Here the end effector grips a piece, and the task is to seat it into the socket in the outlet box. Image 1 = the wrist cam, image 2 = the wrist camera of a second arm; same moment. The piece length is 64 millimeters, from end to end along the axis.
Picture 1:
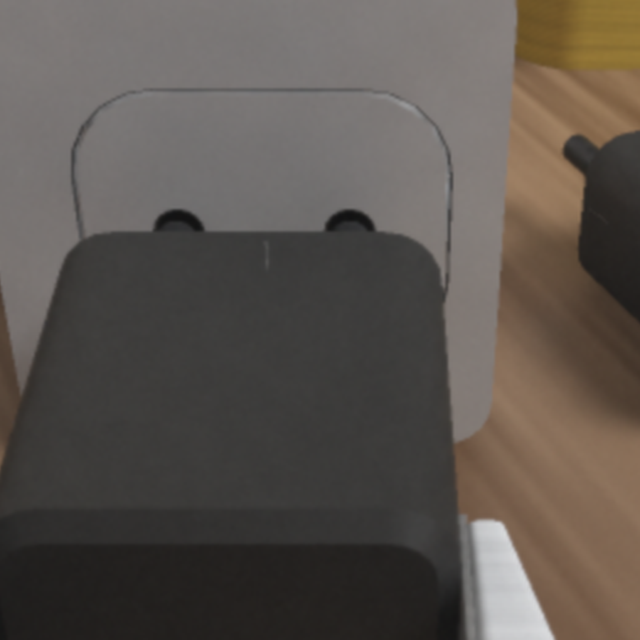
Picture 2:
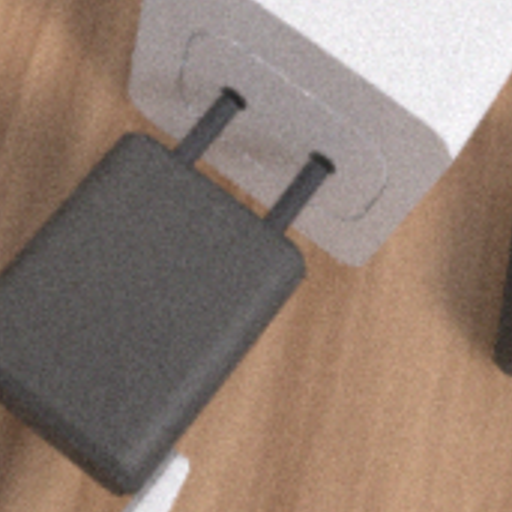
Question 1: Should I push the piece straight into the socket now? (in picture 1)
Yes. It's lined up and straight, so guide it straight in.
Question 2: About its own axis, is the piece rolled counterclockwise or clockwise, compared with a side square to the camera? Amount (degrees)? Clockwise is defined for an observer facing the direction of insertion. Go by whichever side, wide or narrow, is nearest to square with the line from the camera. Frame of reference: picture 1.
Counterclockwise, 8°
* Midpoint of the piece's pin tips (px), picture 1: (263, 236)
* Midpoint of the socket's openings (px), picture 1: (264, 232)
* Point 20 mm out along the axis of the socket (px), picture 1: (254, 329)
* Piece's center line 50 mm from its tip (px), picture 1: (233, 523)
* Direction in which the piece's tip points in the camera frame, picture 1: [0.00, -0.66, 0.75]
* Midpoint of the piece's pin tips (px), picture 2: (273, 135)
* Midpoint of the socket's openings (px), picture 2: (277, 130)
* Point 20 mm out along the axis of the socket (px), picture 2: (210, 214)
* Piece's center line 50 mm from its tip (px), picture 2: (91, 358)
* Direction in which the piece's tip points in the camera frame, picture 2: [0.64, -0.72, 0.29]
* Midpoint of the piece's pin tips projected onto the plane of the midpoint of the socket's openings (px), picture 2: (278, 129)
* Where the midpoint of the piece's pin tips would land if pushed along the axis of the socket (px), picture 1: (264, 230)
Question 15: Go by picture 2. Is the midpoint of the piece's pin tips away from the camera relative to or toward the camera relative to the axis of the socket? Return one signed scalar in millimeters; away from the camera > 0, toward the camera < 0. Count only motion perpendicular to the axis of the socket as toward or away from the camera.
-0.3
